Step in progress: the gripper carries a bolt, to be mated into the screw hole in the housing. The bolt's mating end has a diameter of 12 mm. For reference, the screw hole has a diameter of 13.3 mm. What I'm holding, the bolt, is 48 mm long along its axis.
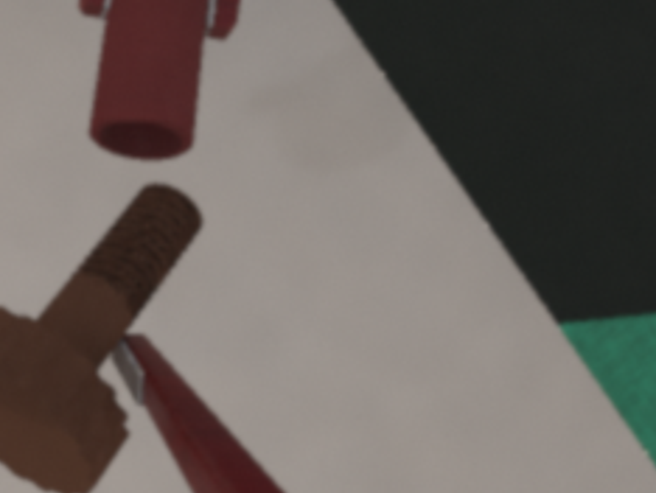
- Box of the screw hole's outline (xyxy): [98, 121, 182, 157]
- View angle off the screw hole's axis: 64°
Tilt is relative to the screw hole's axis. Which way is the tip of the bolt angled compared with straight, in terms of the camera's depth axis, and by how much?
Away from the camera, 19°
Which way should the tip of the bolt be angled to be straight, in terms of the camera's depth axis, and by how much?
Toward the camera, 19°
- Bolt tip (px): [171, 208]
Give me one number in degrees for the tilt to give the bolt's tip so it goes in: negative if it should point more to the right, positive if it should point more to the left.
+24°
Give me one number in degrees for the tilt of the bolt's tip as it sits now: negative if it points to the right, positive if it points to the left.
-24°
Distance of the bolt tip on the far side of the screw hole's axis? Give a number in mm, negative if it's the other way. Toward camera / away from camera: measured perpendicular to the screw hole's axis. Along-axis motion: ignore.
9.0
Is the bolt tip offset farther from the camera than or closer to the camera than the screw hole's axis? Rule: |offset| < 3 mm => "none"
Farther
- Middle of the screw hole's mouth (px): [140, 140]
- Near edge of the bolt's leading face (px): [178, 187]
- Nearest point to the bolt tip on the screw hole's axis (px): [134, 183]
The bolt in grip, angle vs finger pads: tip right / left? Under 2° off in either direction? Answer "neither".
Right
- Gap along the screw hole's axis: 7.7 mm
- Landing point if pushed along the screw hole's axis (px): [175, 166]
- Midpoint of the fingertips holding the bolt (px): [20, 345]
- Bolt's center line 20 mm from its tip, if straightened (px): [158, 325]
